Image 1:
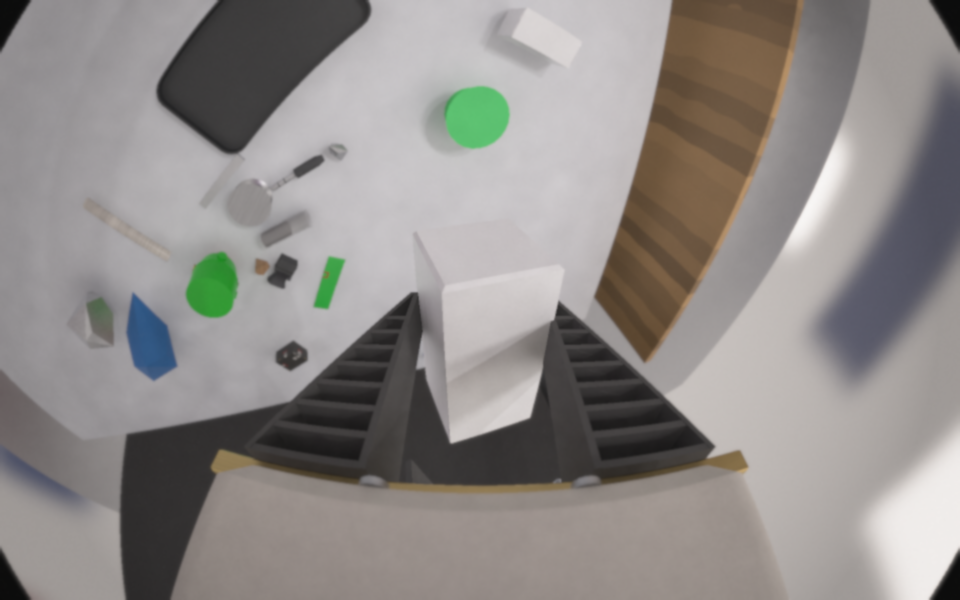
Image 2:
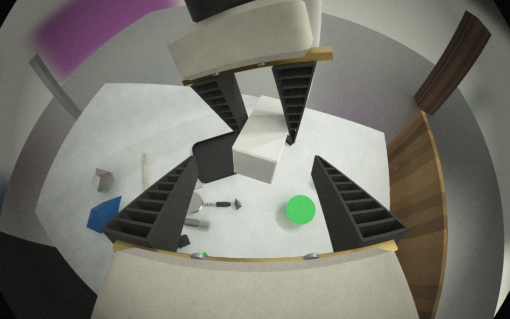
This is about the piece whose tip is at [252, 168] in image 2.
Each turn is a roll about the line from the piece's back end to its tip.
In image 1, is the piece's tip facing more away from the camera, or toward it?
Away

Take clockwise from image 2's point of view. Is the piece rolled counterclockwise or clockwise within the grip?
Clockwise
